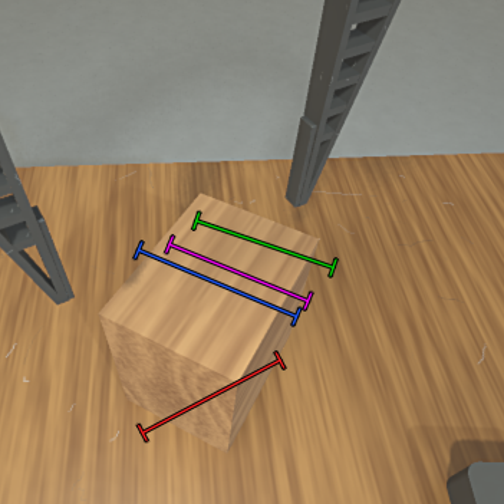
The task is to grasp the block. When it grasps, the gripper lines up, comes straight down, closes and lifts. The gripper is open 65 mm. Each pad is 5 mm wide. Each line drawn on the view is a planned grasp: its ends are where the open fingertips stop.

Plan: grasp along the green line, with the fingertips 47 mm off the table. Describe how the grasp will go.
The fingers miss it, and close on air.
